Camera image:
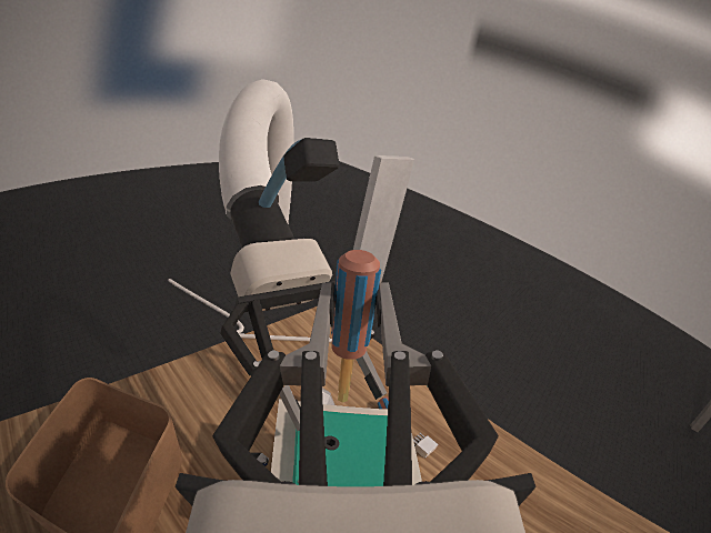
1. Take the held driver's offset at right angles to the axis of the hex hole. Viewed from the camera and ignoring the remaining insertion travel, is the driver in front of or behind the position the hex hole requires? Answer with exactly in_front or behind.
in_front
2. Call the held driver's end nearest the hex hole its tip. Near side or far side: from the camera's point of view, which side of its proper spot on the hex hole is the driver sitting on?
Near side
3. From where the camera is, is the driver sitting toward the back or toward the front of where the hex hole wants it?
front
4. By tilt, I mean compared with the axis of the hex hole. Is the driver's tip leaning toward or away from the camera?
It's leaning away from the camera.
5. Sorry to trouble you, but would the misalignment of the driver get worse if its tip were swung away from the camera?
Yes
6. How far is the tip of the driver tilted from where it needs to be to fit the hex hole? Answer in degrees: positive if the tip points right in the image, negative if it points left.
+5°
